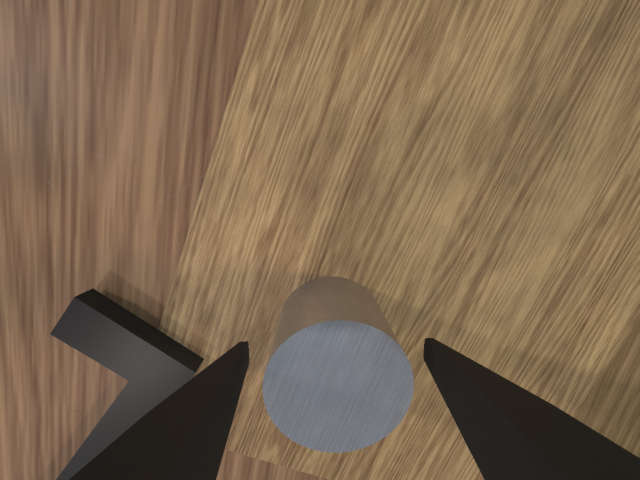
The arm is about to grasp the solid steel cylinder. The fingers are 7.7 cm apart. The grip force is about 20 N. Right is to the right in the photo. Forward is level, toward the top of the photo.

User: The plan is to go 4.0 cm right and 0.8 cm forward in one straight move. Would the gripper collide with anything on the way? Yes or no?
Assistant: Yes
